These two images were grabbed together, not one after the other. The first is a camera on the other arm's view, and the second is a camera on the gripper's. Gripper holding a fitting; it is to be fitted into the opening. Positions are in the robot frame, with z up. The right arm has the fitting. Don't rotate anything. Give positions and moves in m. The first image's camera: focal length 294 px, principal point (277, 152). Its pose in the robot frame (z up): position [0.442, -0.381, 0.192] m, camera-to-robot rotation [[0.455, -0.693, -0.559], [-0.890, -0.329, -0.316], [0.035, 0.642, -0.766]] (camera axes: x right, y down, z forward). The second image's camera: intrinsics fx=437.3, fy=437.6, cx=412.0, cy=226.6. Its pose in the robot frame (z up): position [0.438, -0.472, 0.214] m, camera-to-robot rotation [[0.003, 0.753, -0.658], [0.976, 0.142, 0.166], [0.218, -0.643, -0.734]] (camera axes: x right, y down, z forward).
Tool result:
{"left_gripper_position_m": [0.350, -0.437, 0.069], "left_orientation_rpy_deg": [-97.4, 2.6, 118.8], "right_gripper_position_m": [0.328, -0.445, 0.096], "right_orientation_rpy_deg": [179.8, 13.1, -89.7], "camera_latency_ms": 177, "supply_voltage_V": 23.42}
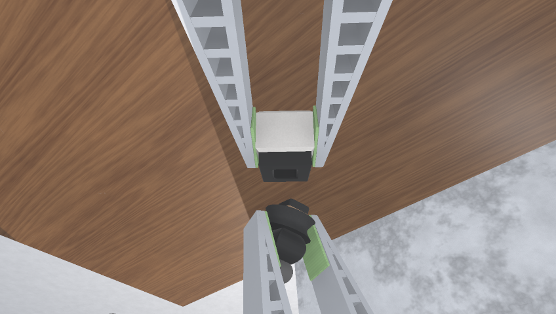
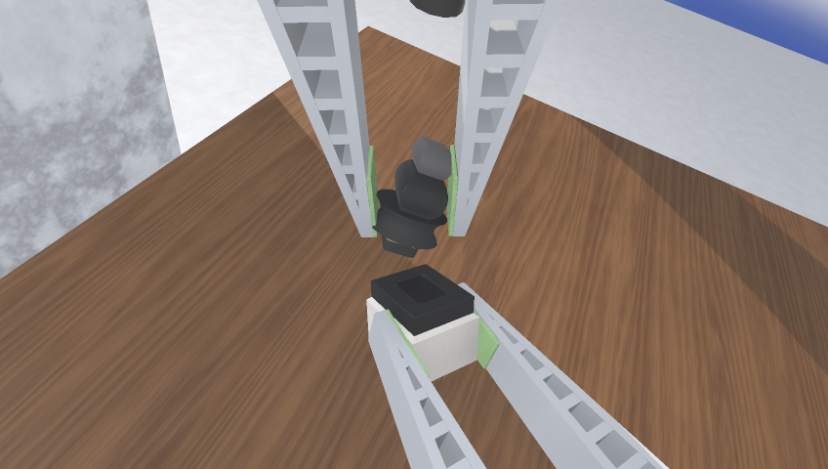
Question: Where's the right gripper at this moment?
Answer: [0.328, -0.445, 0.096]
